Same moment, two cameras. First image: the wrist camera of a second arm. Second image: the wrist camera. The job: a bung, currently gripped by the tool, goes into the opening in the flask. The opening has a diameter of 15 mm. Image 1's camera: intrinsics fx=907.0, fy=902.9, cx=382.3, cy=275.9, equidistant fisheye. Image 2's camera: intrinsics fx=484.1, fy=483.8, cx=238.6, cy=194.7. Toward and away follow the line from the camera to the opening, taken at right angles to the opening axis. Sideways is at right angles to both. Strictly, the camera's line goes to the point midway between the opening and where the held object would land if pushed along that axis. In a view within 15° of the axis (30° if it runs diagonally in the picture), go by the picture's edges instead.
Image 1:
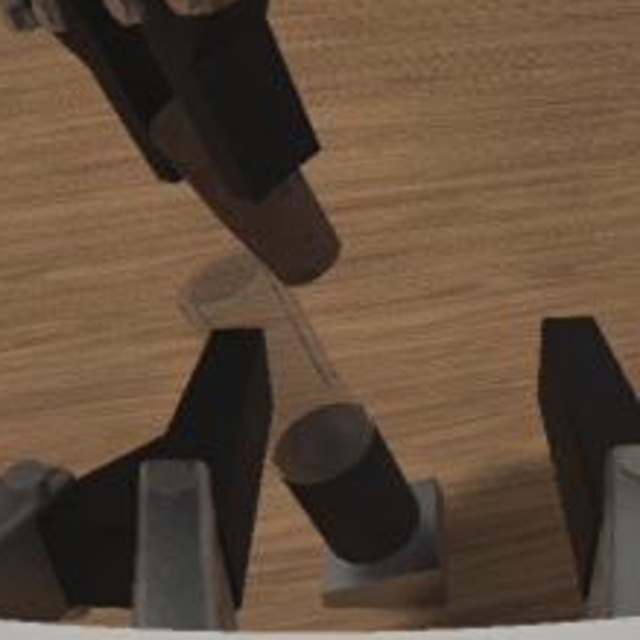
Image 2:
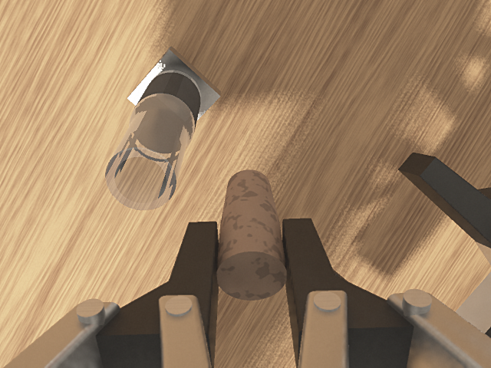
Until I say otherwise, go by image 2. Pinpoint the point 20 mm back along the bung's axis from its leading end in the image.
[250, 237]
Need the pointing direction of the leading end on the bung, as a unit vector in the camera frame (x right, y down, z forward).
[0.00, -0.61, 0.79]
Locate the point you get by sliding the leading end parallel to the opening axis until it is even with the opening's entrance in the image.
[248, 170]
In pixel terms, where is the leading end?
[248, 187]
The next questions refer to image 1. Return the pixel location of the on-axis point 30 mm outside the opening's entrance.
[149, 147]
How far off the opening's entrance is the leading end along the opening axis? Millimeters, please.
10.2 mm
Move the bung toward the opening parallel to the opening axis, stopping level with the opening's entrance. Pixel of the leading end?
[334, 308]
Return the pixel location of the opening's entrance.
[224, 278]
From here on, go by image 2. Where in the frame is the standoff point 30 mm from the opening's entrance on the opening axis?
[117, 238]
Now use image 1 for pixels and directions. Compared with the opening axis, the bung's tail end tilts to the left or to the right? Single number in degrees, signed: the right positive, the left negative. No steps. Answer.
-8
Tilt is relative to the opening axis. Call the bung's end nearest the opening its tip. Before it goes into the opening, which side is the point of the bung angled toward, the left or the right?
It's angled toward the right.
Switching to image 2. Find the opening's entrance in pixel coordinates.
[140, 180]
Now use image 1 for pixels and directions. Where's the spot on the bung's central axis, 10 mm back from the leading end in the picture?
[276, 215]
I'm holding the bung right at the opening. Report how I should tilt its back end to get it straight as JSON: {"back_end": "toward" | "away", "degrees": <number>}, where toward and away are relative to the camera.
{"back_end": "away", "degrees": 4}
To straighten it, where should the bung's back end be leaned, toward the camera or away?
It should be leaned away from the camera.
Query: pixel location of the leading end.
[309, 259]
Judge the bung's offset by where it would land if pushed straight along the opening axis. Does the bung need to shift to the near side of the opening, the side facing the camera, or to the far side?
far
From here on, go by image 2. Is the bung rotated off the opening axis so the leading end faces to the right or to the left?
left
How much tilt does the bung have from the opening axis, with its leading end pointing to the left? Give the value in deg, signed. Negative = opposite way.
2
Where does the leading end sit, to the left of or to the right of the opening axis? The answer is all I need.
right
